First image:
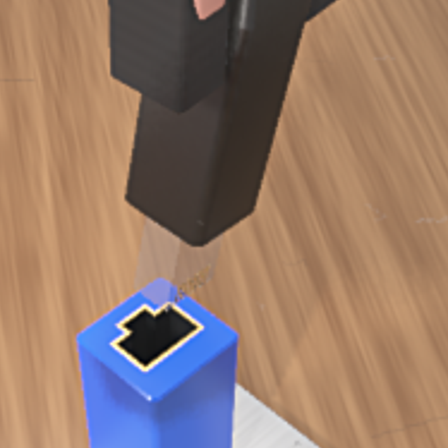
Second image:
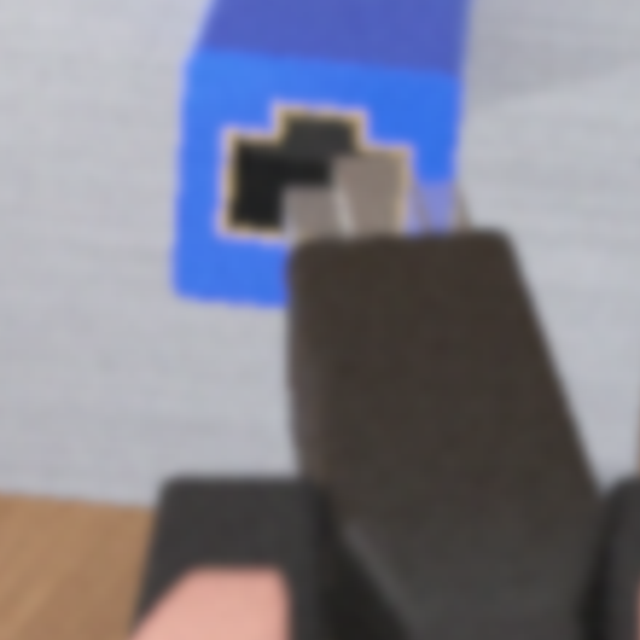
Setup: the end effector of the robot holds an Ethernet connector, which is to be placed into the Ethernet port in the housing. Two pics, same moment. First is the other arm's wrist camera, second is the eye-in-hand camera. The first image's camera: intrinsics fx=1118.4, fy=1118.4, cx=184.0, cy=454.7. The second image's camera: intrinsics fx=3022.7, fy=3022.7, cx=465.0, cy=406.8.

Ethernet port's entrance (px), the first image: (157, 335)
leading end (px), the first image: (173, 283)
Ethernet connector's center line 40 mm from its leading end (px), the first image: (223, 50)
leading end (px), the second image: (371, 228)
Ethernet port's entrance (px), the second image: (314, 191)
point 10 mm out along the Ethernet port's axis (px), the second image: (302, 245)
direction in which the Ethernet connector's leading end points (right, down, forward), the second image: [-0.14, -0.49, 0.86]
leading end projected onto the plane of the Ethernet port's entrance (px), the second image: (378, 186)
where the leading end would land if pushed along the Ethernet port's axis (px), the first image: (173, 318)
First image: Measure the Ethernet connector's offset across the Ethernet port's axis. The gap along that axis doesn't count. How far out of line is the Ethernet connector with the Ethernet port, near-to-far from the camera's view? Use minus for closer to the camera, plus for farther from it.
+3.6 mm
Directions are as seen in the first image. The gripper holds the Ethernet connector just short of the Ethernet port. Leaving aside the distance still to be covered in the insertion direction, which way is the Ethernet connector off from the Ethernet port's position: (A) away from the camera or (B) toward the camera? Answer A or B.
A
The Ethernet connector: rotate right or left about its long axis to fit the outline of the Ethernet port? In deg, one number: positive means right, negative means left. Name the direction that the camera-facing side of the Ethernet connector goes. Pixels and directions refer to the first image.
-5
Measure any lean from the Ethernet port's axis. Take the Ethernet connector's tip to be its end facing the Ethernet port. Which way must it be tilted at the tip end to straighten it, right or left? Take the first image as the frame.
right
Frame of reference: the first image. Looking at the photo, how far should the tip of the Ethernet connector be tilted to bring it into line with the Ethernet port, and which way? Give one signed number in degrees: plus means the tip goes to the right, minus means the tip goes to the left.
10°
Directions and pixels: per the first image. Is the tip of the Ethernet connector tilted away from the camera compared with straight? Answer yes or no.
no
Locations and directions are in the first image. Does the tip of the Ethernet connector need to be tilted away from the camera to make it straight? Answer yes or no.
yes
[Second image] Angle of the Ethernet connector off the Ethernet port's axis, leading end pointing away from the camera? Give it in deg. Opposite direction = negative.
-2
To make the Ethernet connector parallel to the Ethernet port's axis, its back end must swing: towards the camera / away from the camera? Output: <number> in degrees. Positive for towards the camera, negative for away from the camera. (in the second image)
2
